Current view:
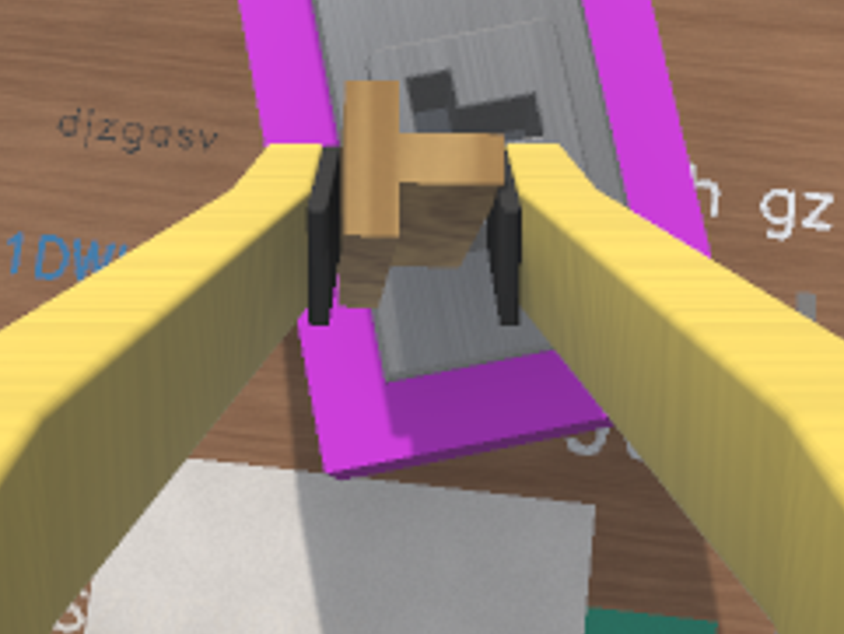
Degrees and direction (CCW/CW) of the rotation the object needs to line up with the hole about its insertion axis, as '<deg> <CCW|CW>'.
11.1 CCW
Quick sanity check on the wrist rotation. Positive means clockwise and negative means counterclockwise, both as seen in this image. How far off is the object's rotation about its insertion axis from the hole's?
11.1°
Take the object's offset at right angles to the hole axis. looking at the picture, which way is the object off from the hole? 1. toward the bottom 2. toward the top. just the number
1
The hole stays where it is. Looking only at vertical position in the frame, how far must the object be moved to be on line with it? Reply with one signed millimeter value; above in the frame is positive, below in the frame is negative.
+17.1 mm
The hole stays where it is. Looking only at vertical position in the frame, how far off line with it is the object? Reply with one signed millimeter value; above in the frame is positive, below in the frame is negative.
-17.1 mm
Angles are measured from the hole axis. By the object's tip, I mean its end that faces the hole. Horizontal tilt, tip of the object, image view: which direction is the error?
Left
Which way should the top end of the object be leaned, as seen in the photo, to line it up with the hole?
Left
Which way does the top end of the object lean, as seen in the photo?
Right
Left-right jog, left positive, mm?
-10.9 mm
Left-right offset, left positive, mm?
10.9 mm
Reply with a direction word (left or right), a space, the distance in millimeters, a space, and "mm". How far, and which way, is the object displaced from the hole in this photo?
left 10.9 mm
